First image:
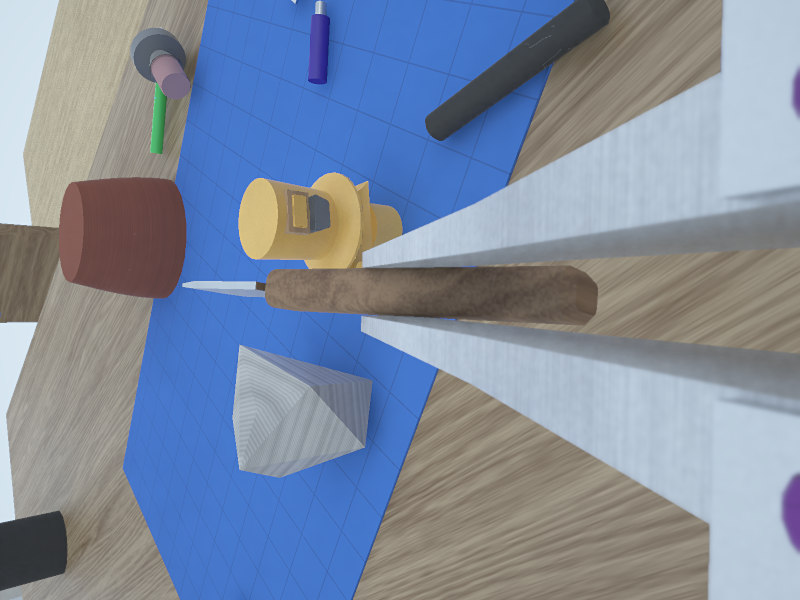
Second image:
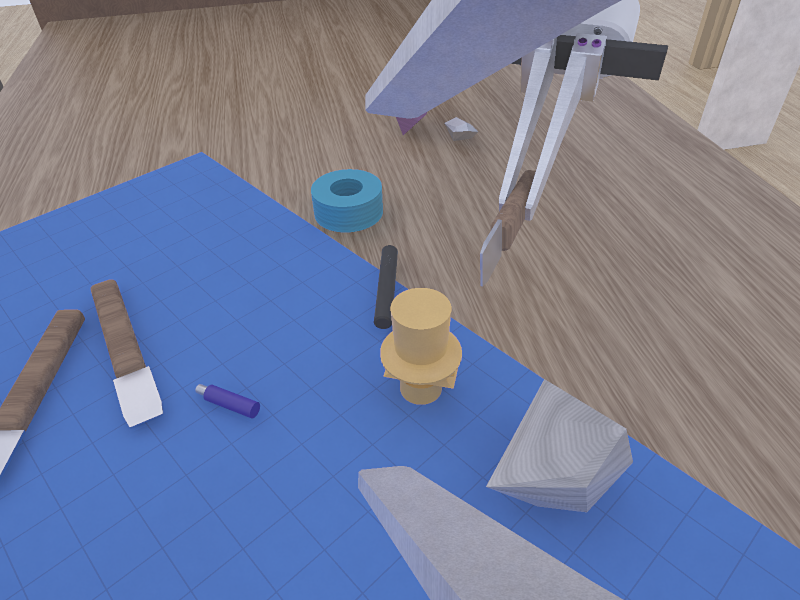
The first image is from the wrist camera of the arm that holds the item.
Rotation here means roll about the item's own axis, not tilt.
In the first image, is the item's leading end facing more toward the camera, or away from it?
Away

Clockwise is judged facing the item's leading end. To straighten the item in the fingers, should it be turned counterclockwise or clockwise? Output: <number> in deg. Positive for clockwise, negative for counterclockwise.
7.2

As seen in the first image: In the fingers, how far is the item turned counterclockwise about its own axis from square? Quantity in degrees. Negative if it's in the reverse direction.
-7.2
